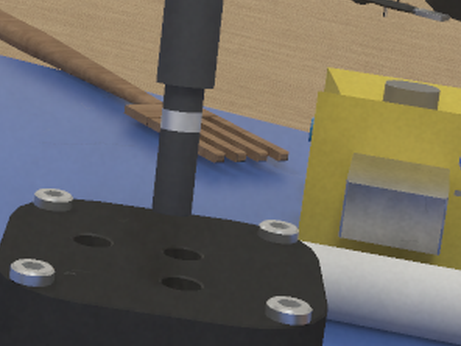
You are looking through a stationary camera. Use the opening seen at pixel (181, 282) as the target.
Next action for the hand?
Swing the held piece's back end 9° closer to the camera, pivoting on its bottom. Shift the held piece 2.4 mm right and 7.8 mm farther from the camera. Then push it straight in.
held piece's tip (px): (171, 212)
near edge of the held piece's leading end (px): (170, 215)
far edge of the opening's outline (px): (181, 276)
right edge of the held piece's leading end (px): (191, 215)
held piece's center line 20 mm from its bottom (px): (188, 53)
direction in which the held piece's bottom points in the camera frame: [-0.10, 0.99, 0.02]
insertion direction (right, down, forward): [-0.10, 0.98, 0.18]
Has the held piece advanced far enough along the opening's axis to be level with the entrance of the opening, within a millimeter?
no
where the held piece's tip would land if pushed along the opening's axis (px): (159, 299)
